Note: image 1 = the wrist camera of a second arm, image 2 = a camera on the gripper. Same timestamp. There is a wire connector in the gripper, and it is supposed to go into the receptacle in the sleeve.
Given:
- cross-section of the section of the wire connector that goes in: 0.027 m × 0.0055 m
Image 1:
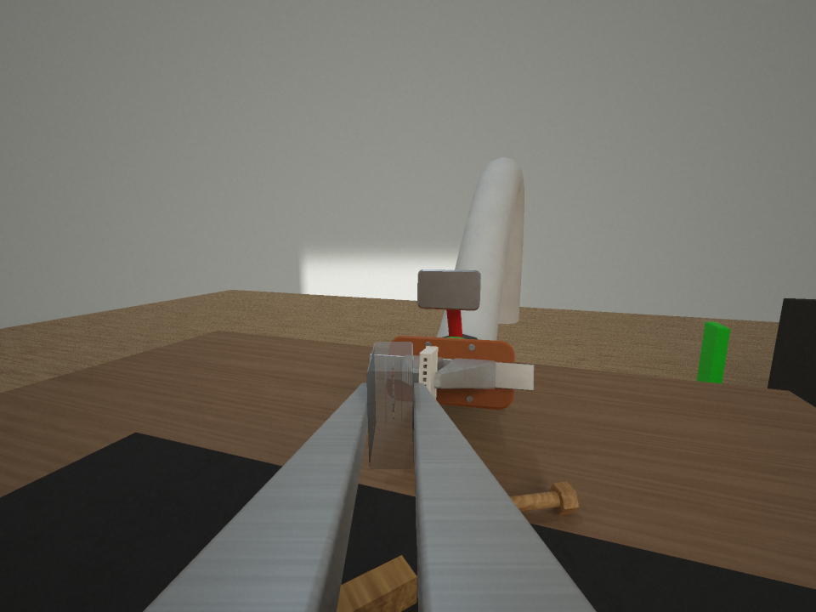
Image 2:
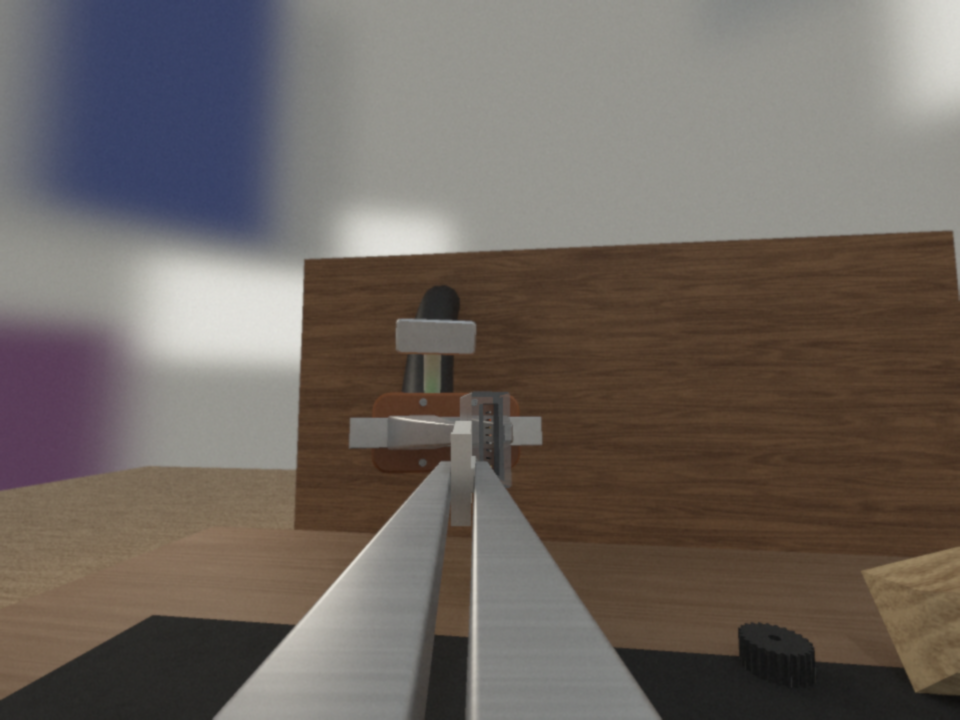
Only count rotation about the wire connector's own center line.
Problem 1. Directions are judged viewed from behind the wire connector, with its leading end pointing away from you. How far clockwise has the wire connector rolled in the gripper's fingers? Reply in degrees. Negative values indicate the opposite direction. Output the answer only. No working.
0
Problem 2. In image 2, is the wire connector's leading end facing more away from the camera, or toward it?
Away
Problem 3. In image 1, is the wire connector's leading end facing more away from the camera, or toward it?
Toward
